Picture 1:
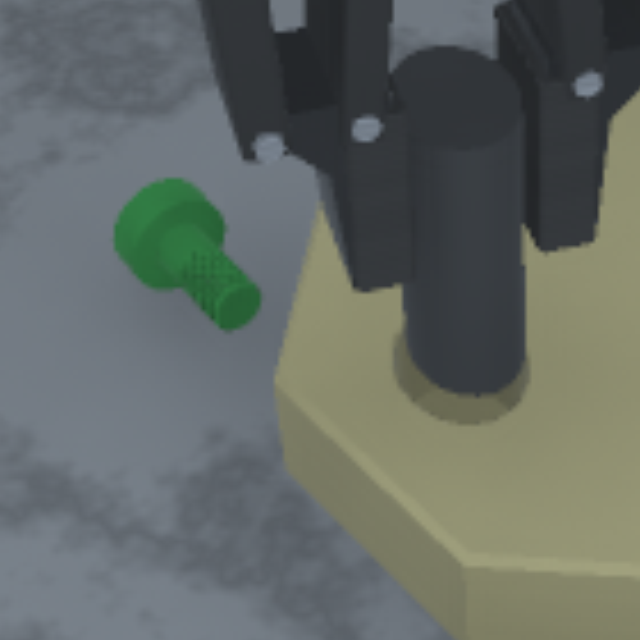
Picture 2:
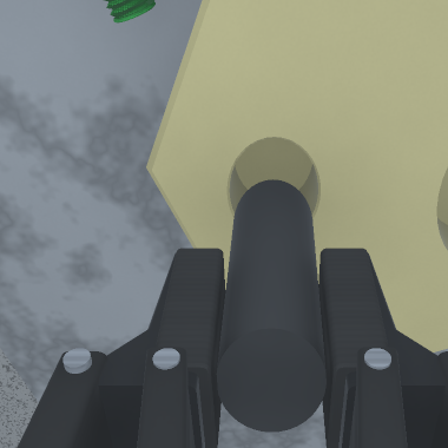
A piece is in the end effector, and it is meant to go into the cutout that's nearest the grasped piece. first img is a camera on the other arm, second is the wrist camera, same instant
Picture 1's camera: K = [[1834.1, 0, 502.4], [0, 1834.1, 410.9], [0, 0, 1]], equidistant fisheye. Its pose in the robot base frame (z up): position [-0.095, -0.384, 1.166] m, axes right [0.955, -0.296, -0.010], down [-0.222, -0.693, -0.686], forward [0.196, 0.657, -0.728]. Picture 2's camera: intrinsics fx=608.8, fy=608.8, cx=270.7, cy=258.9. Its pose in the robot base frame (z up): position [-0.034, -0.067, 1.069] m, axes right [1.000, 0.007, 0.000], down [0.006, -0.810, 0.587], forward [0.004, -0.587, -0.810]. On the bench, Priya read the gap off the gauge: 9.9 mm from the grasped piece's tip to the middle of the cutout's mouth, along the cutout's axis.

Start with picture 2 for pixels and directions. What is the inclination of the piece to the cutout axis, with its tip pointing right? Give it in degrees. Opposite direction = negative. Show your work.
Tip at [273, 227]
50 mm back along its center line: [271, 363]
If it were straight, that would be at [273, 363]
The difference has a component of 2.3 px left
At about 5.01 px/mm, that's 2.3 / 5.01 = 0.5 mm
Its rear end leans asin(0.5 / 50) = 1° that way, so its tip points right
So: 1

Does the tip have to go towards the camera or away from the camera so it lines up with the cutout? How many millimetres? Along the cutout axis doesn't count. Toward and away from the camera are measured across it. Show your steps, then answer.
Picture 2: tip at [273, 227], cutout at [273, 193]
Picture 1: tip at [465, 340], cutout at [460, 360]
Let g be the gap along the axis, d the offset away from picture 2's camera, and s the offset to the right in picture 2
s ≈ -0.3 mm
In picture 2 it looks 9.1 mm out along the axis: 0.5 g + 0.87 d = 9.1
In picture 1 it looks 3.6 mm out along the axis: 0.71 g - 0.68 d + 0.19 s = 3.6
Solving: g = 9.8 mm, d = 4.8 mm
So: towards, 4.8 mm

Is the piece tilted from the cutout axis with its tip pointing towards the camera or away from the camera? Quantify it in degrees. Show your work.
Tip at [273, 227]
50 mm back along its center line: [271, 363]
If it were straight, that would be at [273, 363]
The difference has a component of 0.2 px towards the camera
At about 3.55 px/mm, that's 0.2 / 3.55 = 0.1 mm
Its rear end leans asin(0.1 / 50) = 0° that way
So: 0°

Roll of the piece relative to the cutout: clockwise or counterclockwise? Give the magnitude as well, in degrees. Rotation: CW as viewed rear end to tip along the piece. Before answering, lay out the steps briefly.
Across its tip, its midline runs from [233, 227] to [312, 227]
Matched to the cutout, that would run from [233, 227] to [312, 227]
So it's rolled about 0°
So: 0°

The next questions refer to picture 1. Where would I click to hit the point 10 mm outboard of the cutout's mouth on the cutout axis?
[458, 322]

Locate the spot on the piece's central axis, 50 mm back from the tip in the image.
[455, 122]

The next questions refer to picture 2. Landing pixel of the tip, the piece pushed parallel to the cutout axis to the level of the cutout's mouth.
[273, 208]

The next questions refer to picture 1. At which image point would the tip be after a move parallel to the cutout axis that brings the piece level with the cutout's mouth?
[466, 378]
